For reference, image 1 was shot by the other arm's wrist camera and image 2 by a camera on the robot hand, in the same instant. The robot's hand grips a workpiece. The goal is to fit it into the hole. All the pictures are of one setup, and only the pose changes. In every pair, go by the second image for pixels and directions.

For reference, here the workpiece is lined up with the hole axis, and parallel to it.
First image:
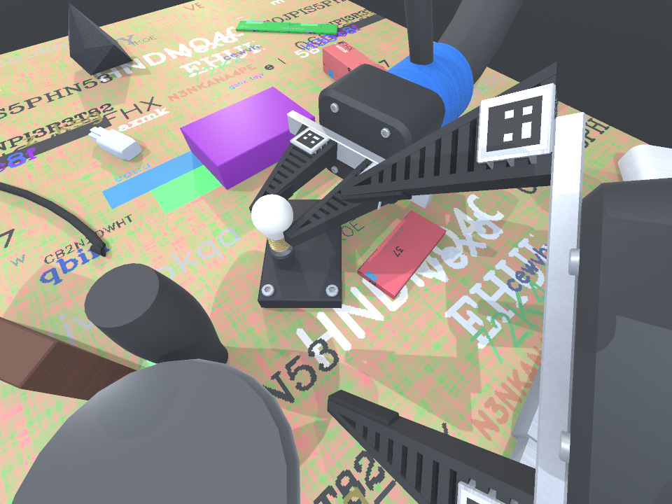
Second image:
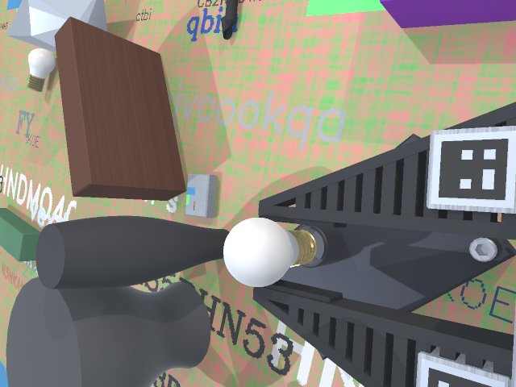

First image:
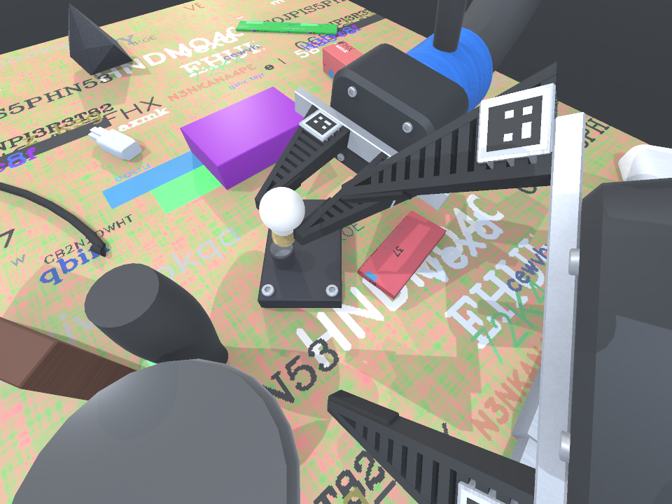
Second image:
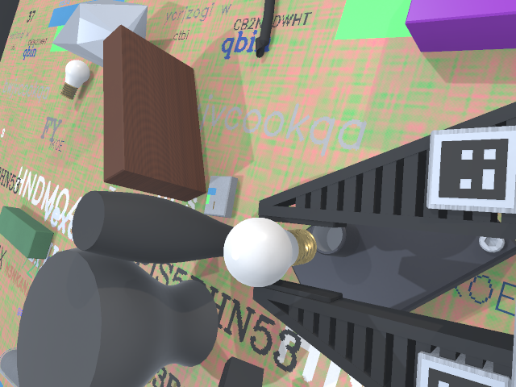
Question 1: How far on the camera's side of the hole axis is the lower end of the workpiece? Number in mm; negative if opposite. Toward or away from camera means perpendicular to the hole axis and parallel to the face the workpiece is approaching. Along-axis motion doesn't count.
-0.2

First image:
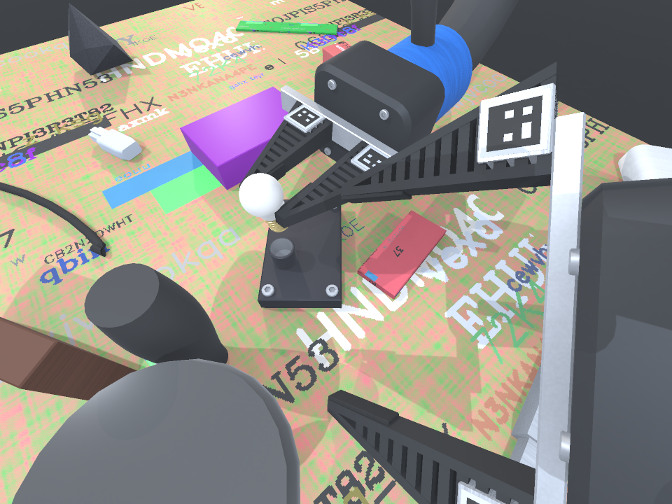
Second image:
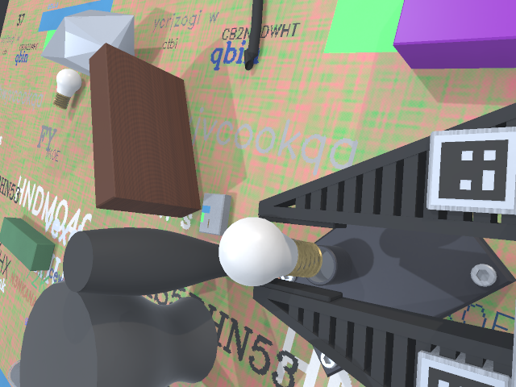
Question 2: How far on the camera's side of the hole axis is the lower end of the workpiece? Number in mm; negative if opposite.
5.3

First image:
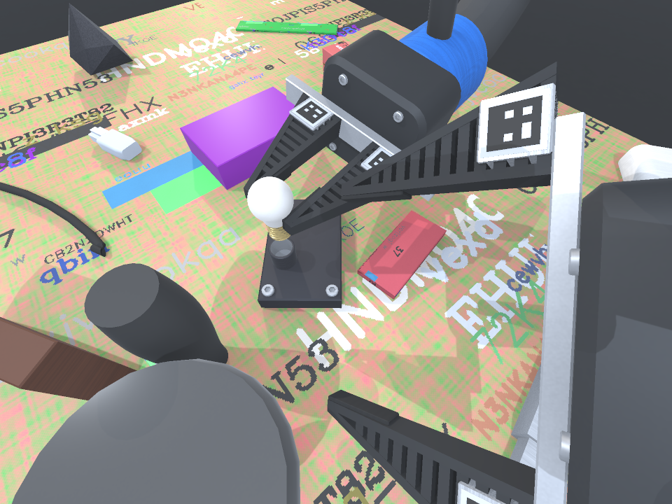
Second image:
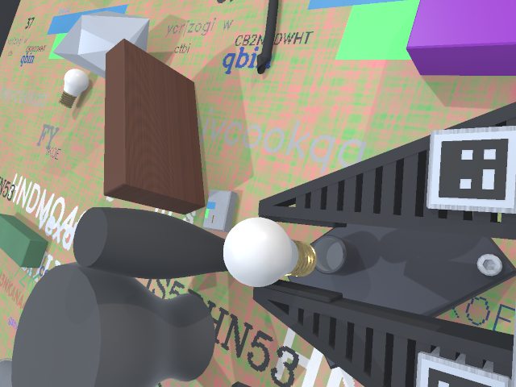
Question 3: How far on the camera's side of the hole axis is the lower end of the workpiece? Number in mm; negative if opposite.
-0.1
